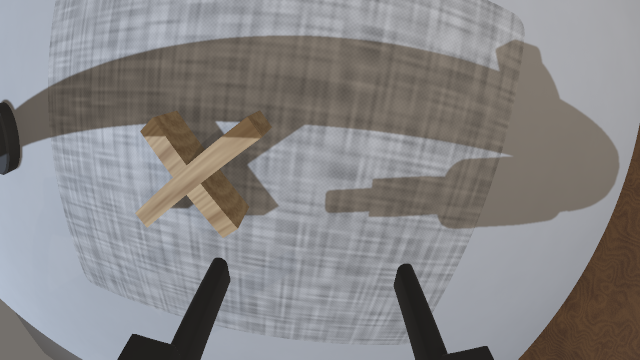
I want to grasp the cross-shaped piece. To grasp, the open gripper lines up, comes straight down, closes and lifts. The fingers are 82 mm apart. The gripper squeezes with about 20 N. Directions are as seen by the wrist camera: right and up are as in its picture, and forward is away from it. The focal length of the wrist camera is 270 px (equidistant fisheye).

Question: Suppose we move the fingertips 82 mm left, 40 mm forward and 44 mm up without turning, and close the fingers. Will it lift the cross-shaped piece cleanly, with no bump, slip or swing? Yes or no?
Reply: Yes

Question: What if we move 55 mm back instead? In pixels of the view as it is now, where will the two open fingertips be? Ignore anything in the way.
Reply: (176, 324) and (439, 333)

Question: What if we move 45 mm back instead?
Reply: (189, 311) and (428, 319)

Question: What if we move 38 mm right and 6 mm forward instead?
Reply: (305, 270) and (456, 267)

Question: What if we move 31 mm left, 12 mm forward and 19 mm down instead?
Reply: (188, 289) and (330, 302)

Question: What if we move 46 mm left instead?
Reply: (153, 262) and (301, 279)

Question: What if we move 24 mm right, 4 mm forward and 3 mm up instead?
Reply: (276, 265) and (436, 264)

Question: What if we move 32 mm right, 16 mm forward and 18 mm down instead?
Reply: (296, 294) and (437, 290)

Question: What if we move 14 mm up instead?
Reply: (227, 244) and (396, 249)
